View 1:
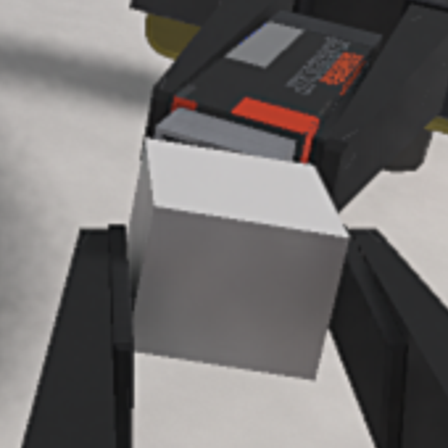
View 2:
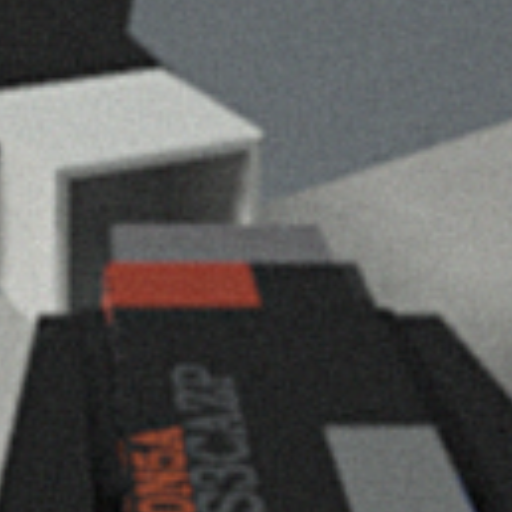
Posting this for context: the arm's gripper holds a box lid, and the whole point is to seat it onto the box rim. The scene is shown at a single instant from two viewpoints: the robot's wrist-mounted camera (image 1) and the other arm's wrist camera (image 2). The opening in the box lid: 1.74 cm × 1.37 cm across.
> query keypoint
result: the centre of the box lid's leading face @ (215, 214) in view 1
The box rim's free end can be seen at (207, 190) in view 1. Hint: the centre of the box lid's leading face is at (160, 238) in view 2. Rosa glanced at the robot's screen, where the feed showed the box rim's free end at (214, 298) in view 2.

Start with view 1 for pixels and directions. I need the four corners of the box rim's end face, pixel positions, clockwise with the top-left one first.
(156, 126), (279, 163), (259, 255), (140, 216)
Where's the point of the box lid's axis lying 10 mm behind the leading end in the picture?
(225, 253)
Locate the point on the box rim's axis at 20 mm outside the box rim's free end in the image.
(155, 249)
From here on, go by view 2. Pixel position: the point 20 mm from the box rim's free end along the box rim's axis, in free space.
(191, 207)
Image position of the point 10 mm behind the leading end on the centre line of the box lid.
(110, 197)
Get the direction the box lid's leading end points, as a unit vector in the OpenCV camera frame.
[0.39, 0.21, -0.90]
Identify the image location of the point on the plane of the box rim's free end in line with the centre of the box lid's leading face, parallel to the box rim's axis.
(168, 282)
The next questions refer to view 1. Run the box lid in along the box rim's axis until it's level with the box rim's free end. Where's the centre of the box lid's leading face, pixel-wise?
(237, 189)
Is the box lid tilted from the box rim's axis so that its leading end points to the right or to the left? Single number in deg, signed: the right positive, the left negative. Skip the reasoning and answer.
-23
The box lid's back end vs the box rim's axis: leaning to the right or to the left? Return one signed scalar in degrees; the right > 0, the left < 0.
+23
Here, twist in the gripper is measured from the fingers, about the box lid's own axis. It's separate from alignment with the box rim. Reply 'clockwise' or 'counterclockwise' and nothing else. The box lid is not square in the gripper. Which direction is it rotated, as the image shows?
clockwise
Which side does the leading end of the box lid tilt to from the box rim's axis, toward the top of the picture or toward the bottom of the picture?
up
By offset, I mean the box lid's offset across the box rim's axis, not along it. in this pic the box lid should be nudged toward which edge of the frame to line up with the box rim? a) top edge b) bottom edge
b
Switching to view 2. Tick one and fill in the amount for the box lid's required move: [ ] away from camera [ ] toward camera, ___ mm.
Away from camera, 2 mm
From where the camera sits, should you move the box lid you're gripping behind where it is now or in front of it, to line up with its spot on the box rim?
Behind
